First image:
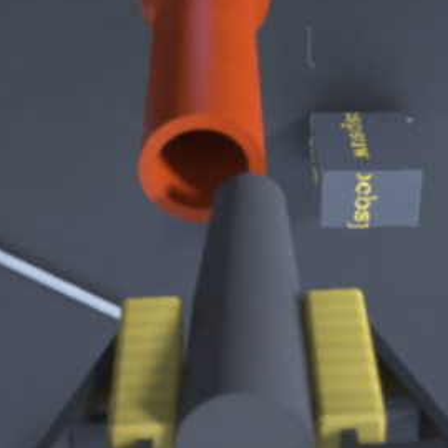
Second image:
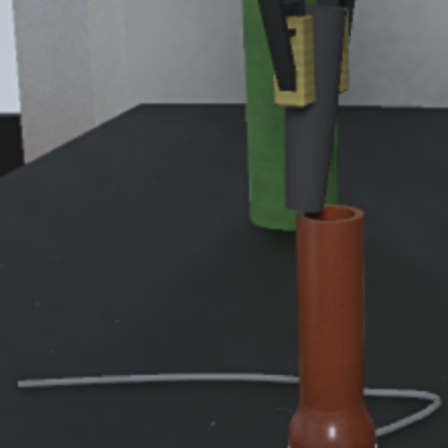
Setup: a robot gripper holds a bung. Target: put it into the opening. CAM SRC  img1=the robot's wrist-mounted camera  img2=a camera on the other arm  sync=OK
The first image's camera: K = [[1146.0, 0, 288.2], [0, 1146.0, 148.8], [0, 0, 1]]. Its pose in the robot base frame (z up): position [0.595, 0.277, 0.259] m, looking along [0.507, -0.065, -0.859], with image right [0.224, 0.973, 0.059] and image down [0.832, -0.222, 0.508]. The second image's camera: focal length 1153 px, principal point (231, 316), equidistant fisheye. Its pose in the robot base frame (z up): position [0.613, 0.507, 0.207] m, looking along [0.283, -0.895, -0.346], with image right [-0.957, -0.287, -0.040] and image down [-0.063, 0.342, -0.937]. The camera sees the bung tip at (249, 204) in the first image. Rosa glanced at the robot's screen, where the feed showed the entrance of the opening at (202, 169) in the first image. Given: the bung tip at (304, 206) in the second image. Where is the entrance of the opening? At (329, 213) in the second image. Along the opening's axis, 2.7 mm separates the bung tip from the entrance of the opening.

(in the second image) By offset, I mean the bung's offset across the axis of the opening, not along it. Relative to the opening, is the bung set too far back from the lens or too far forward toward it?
Too far forward toward the lens, 3.5 mm.

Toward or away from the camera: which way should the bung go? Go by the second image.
Away from the camera

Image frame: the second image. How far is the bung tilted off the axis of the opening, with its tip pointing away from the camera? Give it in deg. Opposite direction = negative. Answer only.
0
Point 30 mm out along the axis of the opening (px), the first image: (200, 325)
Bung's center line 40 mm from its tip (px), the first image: (245, 412)
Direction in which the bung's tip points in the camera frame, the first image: [-0.02, -0.43, 0.90]
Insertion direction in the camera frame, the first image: [-0.06, -0.51, 0.86]
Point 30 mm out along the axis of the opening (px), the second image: (327, 84)
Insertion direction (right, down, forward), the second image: [0.04, 0.94, 0.35]
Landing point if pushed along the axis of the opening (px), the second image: (304, 218)
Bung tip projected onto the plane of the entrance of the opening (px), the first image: (248, 192)
